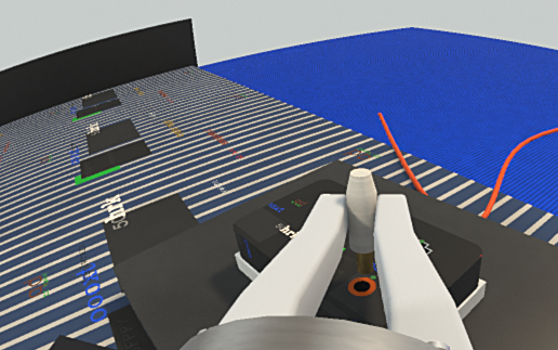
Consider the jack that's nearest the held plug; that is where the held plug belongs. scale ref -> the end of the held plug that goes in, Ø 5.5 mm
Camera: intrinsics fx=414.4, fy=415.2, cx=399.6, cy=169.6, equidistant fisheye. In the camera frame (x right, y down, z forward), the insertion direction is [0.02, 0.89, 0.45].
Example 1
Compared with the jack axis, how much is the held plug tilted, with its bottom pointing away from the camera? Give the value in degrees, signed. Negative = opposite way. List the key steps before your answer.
If it were straight, the held plug would be seen about 50° from end-on
It's seen about 52° from end-on
Its top leans 52 - 50 = 2° away from the camera, so its bottom points toward the camera
So: -2
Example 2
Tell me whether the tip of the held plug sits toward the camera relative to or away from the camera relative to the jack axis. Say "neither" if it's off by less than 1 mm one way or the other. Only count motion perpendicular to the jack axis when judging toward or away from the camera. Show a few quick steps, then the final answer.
Bottom at (365, 271), jack at (361, 286)
Gap along the axis ≈ 4.3 mm
Pushed straight in, it lands at (366, 280)
Its miss has a component of 5.9 px away from the camera
Scale that way ≈ 1.88 px/mm
Offset = 5.9 / 1.88 = 3.1 mm
So: away
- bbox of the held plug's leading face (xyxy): [360, 267, 370, 274]
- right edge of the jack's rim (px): (370, 285)
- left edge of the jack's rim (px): (353, 287)
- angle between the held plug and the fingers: 90 deg
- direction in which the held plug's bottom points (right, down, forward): [0.00, 0.92, 0.40]
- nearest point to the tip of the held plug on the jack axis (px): (361, 277)
